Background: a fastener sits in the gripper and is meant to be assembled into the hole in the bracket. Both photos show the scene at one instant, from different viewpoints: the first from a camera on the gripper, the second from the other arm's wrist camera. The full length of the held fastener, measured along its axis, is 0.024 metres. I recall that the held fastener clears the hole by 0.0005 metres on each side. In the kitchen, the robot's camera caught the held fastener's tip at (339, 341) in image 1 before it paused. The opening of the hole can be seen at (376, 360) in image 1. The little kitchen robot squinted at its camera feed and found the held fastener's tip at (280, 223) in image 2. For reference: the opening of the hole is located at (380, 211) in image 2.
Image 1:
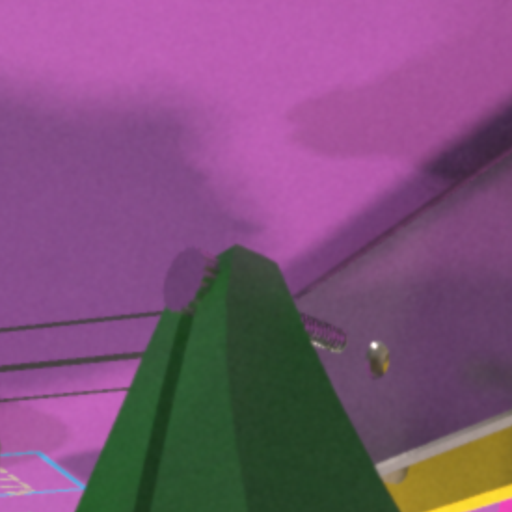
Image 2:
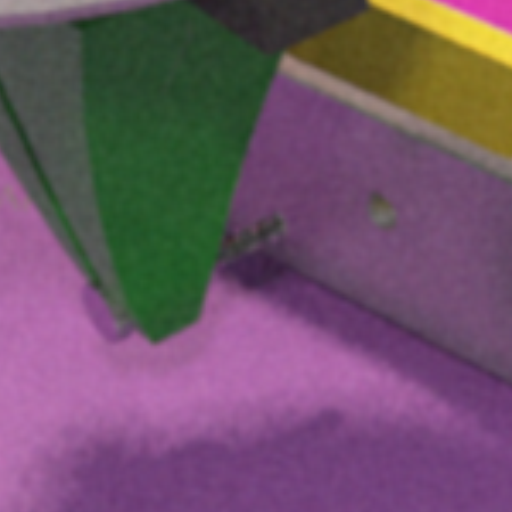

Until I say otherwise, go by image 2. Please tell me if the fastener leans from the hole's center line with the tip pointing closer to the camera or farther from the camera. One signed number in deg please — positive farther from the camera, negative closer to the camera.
-8

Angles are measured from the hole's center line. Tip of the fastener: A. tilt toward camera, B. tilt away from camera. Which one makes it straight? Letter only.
B

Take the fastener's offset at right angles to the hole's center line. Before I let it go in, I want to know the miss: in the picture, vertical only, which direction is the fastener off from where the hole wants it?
Up

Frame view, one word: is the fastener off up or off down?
up

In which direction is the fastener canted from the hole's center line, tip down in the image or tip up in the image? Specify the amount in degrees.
5° down
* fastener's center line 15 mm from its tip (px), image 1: (245, 303)
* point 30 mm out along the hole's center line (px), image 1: (170, 312)
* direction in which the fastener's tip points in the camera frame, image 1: [0.76, 0.40, 0.51]
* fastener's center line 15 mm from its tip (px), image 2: (167, 280)
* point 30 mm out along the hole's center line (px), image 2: (186, 339)
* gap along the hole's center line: 10 mm
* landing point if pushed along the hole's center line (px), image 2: (344, 182)
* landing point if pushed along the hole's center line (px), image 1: (406, 357)

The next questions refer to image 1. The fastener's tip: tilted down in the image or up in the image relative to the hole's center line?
down

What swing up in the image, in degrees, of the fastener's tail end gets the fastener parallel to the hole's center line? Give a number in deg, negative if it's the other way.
-6
